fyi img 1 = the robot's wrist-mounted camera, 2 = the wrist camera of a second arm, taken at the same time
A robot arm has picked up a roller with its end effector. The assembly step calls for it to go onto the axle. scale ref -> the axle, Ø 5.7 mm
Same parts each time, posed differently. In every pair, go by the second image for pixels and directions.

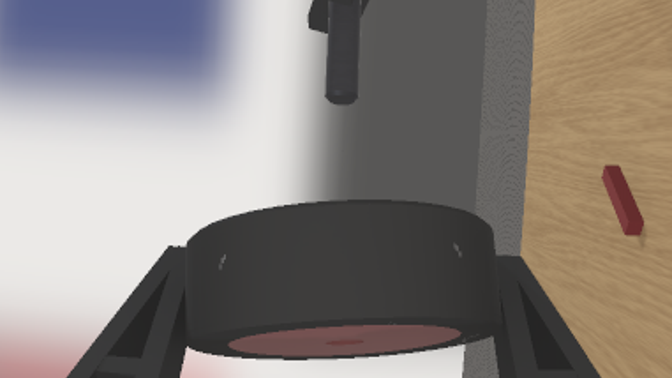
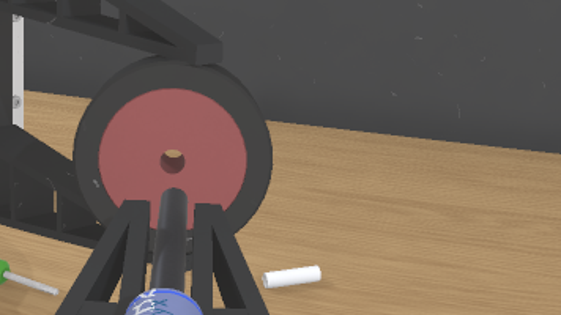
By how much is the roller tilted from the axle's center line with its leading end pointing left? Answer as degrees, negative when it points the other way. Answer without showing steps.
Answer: 0
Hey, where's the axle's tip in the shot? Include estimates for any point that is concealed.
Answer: (174, 199)

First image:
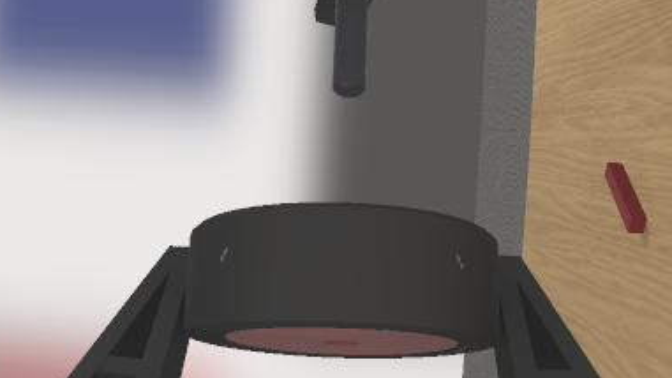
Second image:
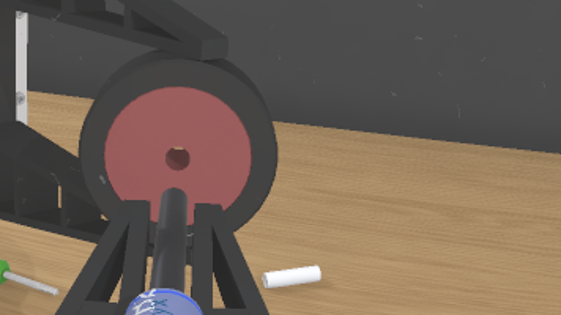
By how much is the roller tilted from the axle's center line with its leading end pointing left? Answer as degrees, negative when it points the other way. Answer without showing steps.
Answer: 0
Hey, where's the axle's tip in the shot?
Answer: (174, 199)

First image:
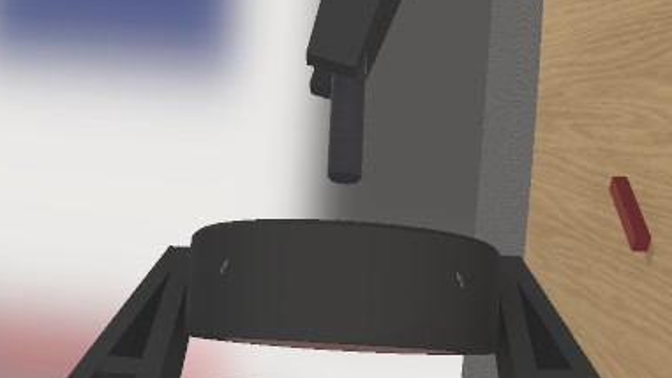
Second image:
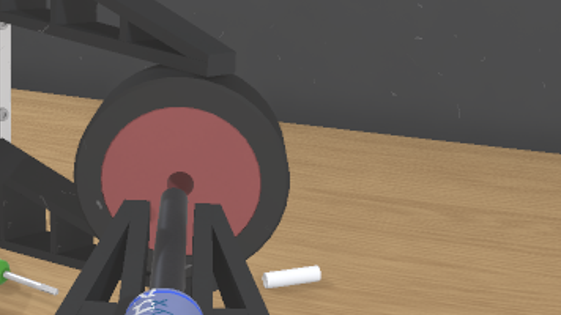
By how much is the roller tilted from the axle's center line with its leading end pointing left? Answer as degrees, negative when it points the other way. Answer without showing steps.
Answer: 3
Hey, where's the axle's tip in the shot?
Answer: (174, 199)

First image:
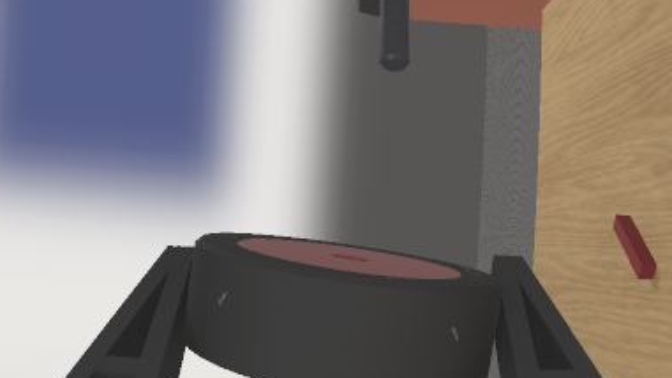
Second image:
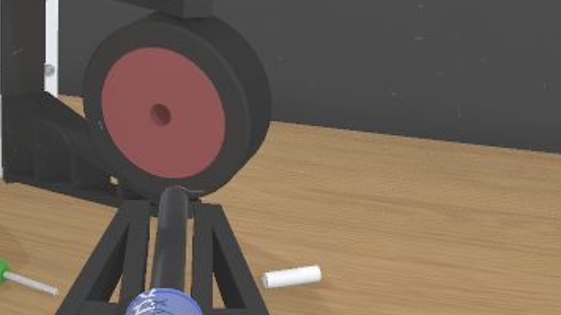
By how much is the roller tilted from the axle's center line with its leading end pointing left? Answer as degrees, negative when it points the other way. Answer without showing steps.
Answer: 24
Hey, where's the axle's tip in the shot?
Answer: (174, 199)

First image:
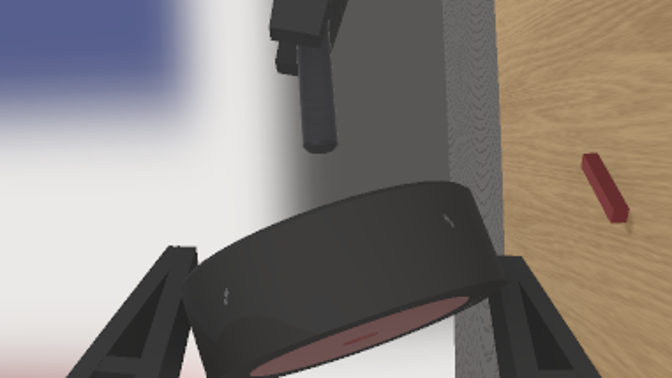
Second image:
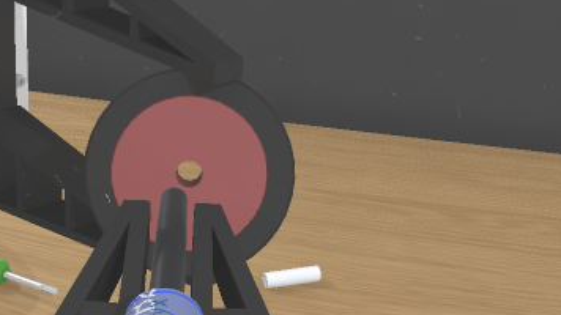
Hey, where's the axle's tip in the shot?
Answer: (174, 199)
